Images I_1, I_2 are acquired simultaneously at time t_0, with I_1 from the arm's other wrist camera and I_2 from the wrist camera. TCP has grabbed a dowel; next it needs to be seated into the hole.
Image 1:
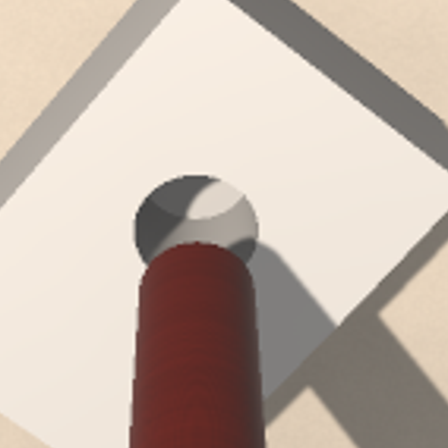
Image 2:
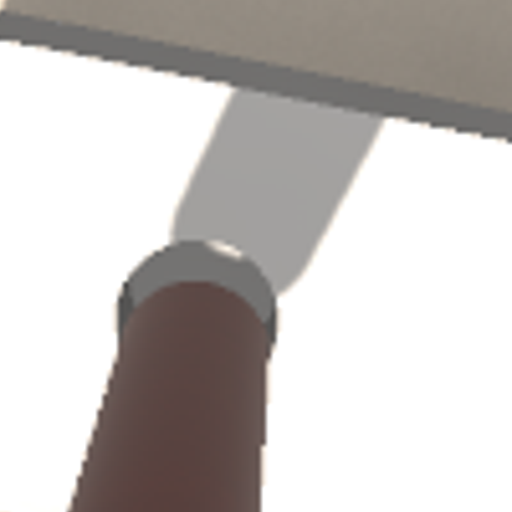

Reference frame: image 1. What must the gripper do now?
It's lined up and straight, so guide it straight in.
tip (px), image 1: (197, 293)
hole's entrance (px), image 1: (195, 232)
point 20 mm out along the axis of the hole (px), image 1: (196, 303)
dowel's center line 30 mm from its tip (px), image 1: (197, 424)
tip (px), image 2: (194, 354)
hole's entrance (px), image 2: (196, 321)
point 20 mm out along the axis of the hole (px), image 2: (187, 368)
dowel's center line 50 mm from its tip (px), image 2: (167, 506)
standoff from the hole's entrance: 0.0163 m
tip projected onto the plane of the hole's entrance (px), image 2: (201, 317)
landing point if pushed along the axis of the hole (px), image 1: (196, 236)
